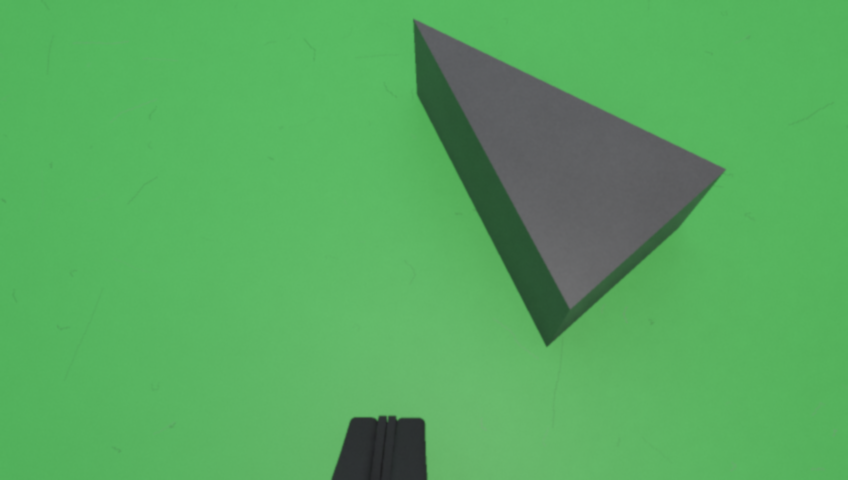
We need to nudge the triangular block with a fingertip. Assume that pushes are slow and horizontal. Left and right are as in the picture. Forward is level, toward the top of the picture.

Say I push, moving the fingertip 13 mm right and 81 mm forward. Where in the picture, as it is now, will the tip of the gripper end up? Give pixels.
[447, 101]

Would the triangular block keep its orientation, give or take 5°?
No

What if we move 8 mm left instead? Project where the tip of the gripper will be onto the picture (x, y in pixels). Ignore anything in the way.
[349, 441]

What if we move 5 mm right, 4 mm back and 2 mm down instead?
[413, 465]

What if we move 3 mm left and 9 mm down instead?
[375, 446]
